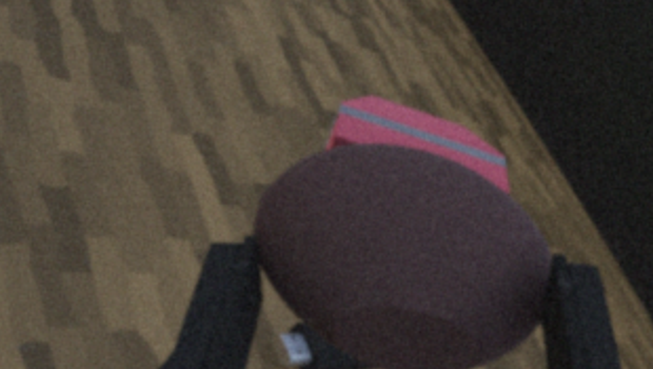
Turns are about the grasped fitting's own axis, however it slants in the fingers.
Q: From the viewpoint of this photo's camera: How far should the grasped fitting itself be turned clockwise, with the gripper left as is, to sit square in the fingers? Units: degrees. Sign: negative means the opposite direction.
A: -18
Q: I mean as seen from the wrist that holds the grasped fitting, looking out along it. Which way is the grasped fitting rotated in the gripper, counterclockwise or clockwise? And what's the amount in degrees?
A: Clockwise, 18°
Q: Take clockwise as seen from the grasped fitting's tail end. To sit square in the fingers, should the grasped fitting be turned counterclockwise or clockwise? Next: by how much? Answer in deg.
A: Counterclockwise, 18°
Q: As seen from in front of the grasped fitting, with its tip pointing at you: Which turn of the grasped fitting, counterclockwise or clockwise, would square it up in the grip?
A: Clockwise
